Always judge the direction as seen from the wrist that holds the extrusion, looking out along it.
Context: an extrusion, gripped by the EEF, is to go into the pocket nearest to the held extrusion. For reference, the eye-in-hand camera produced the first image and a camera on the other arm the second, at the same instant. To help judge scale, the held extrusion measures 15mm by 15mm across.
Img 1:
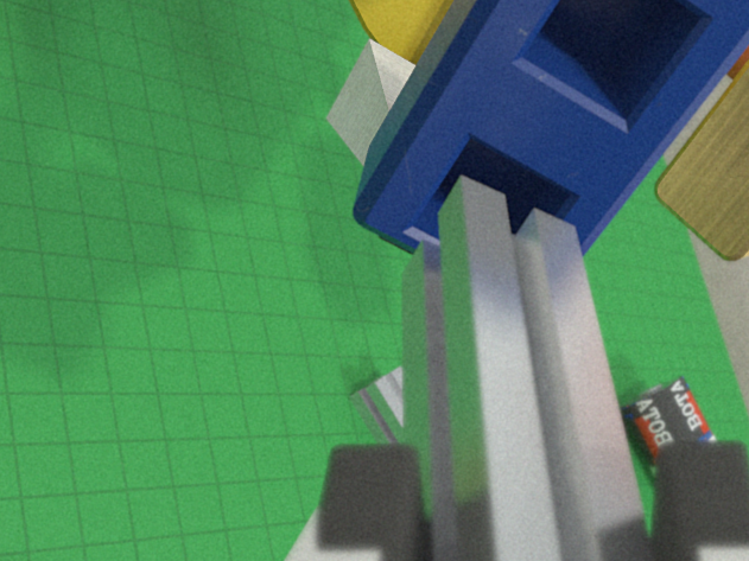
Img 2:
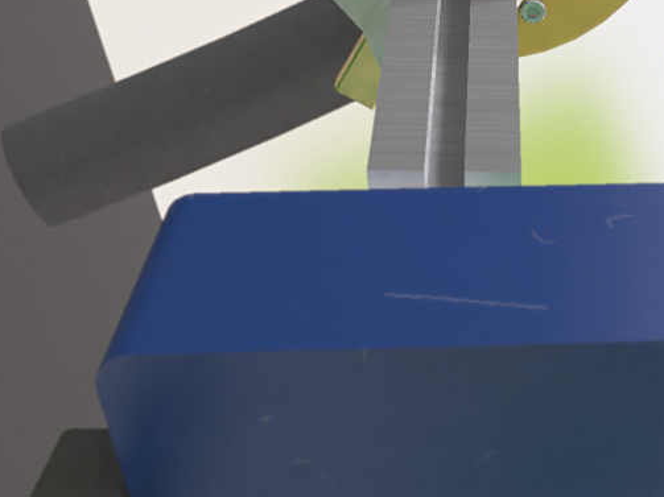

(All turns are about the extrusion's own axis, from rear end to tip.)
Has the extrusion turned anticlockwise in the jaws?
no

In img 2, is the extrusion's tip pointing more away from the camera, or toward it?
toward
